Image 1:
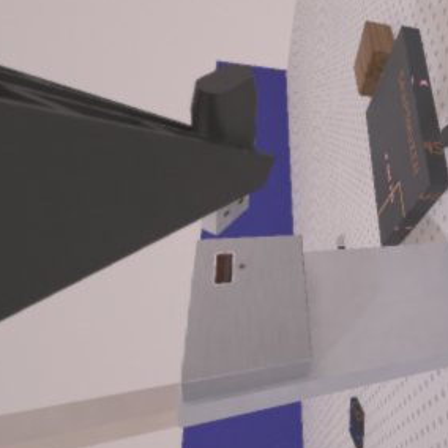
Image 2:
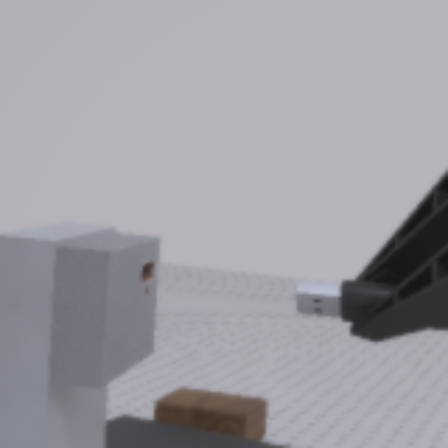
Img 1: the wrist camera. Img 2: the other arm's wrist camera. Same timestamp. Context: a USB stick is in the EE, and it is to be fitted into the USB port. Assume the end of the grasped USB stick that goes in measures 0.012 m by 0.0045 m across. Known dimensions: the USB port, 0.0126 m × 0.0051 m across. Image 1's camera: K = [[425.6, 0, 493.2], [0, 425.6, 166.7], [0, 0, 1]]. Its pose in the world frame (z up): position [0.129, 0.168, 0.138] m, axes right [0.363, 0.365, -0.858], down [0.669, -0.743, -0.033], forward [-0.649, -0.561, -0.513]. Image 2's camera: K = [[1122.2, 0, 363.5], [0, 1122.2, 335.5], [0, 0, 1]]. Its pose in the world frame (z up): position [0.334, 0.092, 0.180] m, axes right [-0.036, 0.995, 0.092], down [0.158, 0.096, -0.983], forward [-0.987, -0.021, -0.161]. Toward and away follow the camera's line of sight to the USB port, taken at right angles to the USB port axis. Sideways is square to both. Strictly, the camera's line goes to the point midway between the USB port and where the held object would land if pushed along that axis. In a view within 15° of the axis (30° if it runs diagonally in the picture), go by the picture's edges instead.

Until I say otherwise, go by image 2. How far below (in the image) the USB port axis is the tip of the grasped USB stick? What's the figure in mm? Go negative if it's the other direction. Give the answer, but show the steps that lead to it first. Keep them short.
Tip at (297,296), USB port at (147,271)
Gap along the axis ≈ 44.5 mm
Pushed straight in, it lands at (133,280)
Its miss has a component of 9.7 px toward the bottom of the picture
Scale that way ≈ 3.64 px/mm
Offset = 9.7 / 3.64 = 2.7 mm
Answer: 2.7

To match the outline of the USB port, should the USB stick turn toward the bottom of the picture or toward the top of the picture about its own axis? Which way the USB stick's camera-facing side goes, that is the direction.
down

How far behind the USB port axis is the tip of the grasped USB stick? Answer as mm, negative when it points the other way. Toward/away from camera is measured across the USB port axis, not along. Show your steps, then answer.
Image 2: tip at (297,296), USB port at (147,271)
Image 1: tip at (225,217), USB port at (224,268)
Let g be the gap along the axis, d the offset away from image 2's camera, and s the offset downward in image 2
s ≈ 2.7 mm
In image 2 it looks 39.7 mm out along the axis: 0.97 g + 0.24 d = 39.7
In image 1 it looks 13.4 mm out along the axis: 0.58 g + 0.81 d - 0.13 s = 13.4
Solving: g = 44.6 mm, d = -15.0 mm
Answer: -15.0
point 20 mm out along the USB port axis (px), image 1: (224,231)
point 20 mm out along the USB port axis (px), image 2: (217,278)
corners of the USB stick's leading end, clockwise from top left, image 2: (297,277), (300,299), (297,314), (294,292)
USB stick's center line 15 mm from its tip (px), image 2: (353,301)
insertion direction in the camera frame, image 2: [-0.99, -0.10, 0.05]
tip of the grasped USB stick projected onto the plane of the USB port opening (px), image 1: (224,306)

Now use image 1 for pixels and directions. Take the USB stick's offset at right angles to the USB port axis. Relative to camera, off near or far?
Near

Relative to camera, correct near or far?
Far
